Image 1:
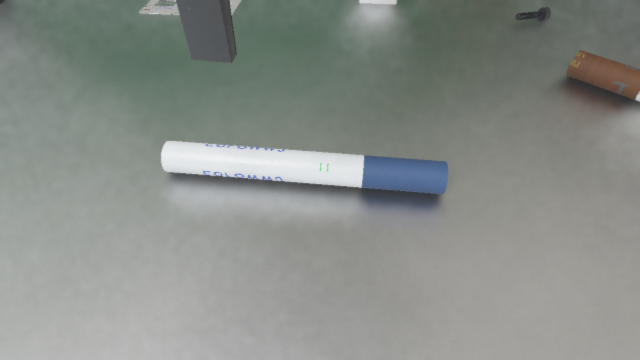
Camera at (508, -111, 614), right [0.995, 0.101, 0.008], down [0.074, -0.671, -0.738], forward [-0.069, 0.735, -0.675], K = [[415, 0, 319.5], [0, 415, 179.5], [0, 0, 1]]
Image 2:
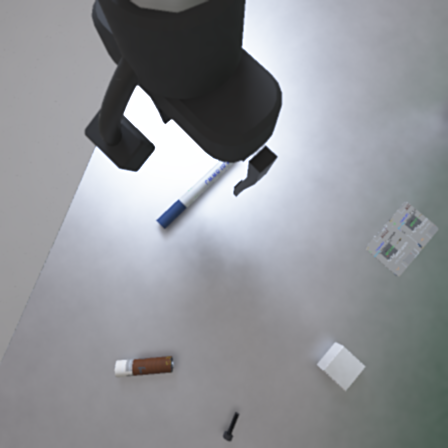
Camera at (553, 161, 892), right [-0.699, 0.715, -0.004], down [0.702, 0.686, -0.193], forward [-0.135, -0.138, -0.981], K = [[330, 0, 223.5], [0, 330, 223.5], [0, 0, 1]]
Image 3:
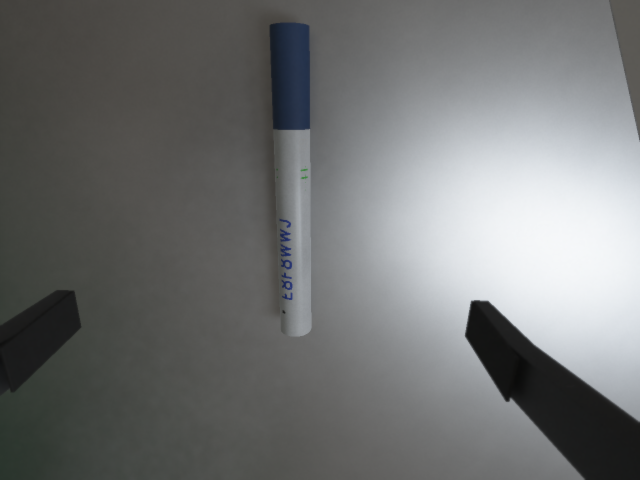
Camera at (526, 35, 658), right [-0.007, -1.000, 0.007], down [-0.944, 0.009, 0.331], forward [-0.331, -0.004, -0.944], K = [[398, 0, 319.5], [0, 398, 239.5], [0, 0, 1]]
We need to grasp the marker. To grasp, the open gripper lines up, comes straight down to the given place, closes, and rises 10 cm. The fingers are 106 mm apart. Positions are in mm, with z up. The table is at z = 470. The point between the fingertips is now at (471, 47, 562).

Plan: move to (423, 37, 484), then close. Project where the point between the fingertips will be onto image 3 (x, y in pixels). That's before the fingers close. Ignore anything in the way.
(314, 318)

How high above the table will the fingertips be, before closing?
14 mm

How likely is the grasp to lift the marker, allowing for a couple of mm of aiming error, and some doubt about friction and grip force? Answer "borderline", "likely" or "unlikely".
unlikely

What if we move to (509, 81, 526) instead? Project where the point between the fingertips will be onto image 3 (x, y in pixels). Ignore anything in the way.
(175, 154)

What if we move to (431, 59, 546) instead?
(249, 393)

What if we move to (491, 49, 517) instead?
(278, 202)

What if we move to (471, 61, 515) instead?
(251, 251)
